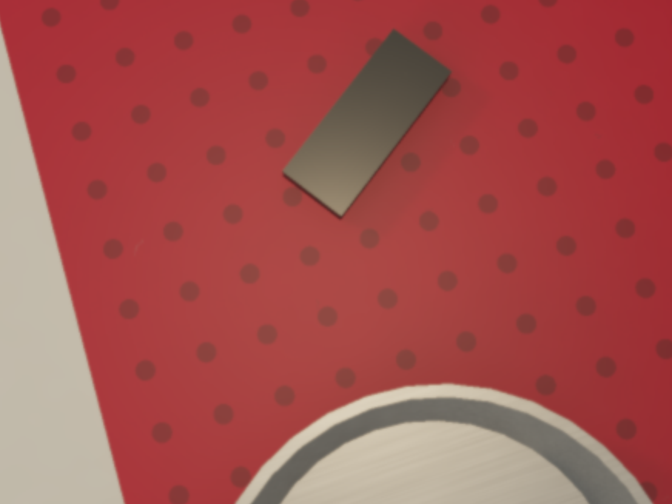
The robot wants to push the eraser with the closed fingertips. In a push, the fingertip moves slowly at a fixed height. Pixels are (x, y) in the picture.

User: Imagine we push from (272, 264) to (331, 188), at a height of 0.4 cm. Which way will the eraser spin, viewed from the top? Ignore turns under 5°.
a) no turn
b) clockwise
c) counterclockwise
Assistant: a
